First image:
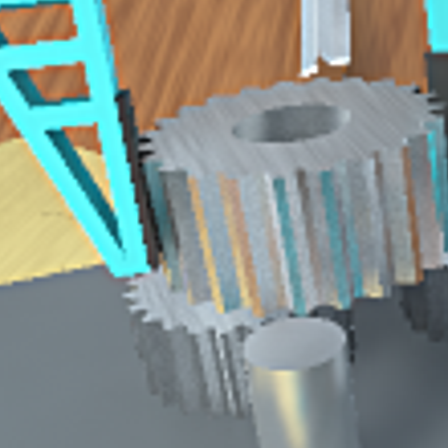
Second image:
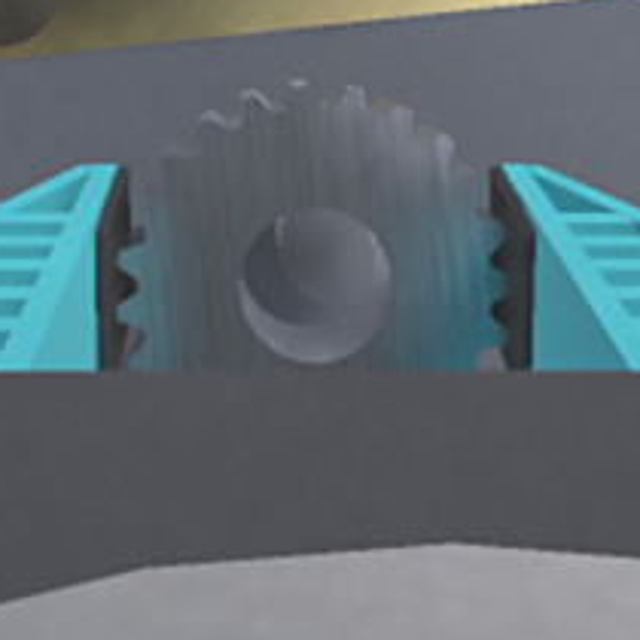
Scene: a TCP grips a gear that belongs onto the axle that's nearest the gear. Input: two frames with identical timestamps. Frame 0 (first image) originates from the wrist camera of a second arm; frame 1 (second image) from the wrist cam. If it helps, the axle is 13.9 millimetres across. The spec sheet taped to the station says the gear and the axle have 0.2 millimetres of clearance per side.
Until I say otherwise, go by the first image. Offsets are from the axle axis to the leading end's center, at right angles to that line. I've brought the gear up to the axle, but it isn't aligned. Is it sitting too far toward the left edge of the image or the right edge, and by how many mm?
The right edge, 4.1 mm
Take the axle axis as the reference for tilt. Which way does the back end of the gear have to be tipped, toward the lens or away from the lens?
Toward the lens
